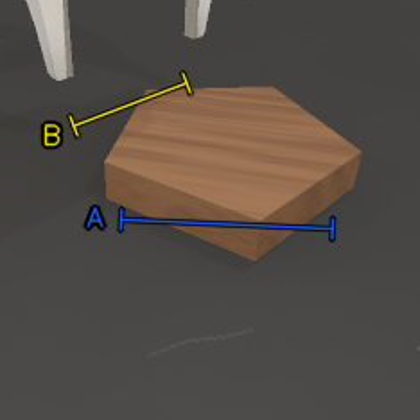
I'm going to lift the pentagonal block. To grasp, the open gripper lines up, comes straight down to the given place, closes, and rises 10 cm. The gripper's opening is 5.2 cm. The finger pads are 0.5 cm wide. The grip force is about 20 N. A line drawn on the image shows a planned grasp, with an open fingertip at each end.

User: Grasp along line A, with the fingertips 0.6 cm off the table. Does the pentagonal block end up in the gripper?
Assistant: No
